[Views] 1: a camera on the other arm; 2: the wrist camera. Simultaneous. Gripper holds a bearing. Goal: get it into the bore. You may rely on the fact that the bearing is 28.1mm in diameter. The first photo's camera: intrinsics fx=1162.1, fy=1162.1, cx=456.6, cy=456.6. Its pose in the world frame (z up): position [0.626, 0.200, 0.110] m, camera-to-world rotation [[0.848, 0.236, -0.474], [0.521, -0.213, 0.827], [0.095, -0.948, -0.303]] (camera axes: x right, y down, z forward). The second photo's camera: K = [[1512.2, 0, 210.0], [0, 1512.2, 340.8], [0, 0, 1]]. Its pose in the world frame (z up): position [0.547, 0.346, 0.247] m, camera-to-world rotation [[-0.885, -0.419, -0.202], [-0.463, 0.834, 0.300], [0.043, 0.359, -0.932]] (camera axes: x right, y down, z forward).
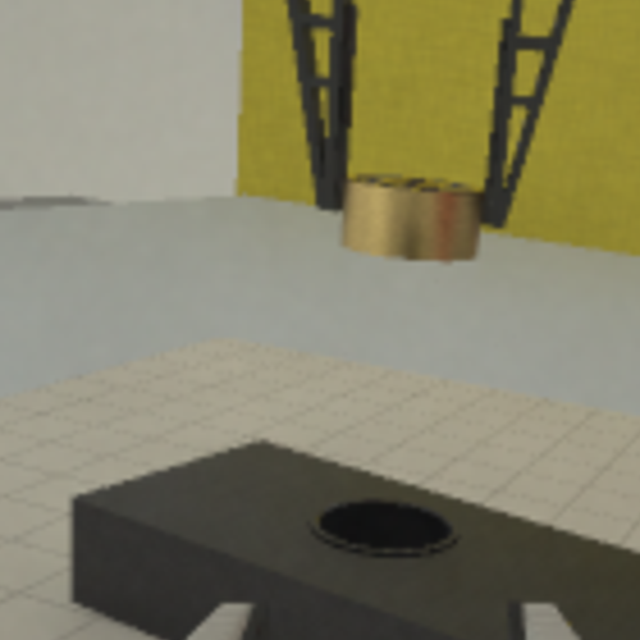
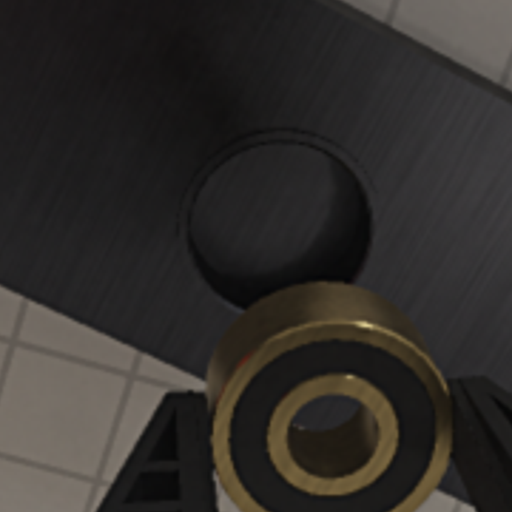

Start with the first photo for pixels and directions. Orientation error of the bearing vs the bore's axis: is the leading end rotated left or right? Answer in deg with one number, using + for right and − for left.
0
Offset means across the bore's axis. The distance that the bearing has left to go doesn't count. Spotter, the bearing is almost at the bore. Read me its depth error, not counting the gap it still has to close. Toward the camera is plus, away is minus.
-2 mm
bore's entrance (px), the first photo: (385, 523)
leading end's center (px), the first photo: (409, 249)
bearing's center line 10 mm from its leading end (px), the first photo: (413, 200)
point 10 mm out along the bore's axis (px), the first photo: (388, 479)
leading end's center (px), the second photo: (319, 391)
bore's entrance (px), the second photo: (280, 232)
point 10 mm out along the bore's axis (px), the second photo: (285, 251)
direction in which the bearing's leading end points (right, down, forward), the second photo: [-0.04, -0.36, 0.93]
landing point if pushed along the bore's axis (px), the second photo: (278, 245)
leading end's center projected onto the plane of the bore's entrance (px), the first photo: (387, 519)
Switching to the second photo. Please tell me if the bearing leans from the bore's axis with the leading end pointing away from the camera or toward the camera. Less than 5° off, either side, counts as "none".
none
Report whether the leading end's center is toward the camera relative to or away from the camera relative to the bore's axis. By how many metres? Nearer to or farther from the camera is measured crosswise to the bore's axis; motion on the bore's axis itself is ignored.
away, 0.002 m
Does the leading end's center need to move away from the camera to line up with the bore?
no
